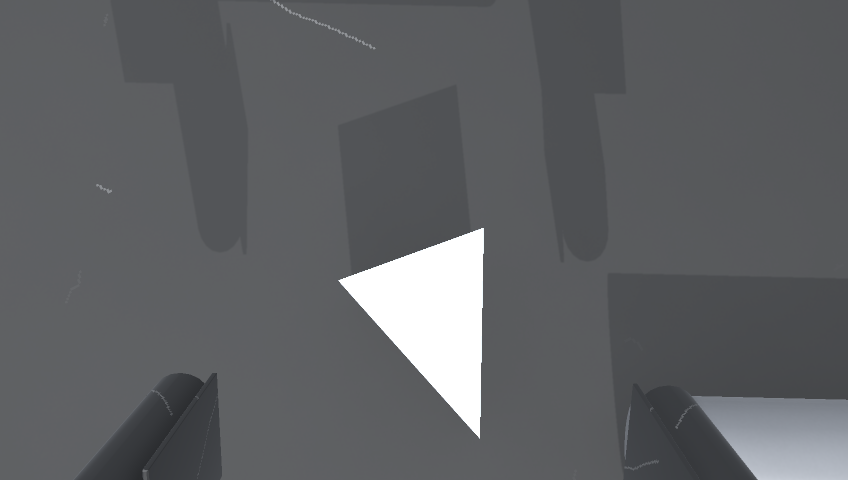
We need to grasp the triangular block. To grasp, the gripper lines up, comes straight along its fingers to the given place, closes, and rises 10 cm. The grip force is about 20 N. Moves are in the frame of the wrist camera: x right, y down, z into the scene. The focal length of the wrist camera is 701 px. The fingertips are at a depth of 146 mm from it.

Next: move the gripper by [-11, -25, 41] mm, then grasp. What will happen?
It's held firmly, and lifts cleanly.

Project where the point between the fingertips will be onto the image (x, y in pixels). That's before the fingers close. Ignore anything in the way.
[380, 294]

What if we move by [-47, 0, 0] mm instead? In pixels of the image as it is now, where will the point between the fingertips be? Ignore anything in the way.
[198, 430]
